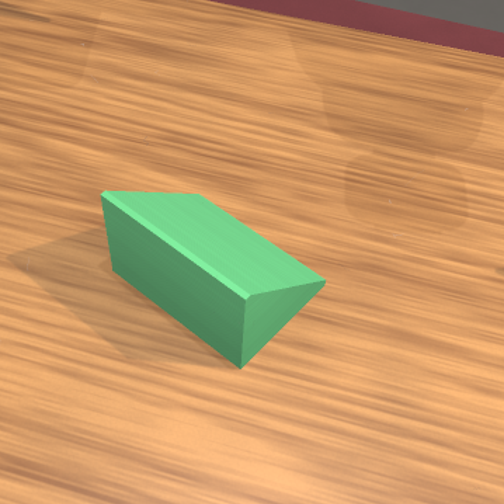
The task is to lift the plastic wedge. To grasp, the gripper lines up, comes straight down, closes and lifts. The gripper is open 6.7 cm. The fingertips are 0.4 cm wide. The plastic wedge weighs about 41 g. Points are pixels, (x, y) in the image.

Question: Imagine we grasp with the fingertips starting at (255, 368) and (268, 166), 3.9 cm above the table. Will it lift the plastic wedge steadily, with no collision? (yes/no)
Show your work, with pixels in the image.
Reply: Way in: clear.
Between the pads: nothing. They close 0.3 cm short of it.
Answer: no
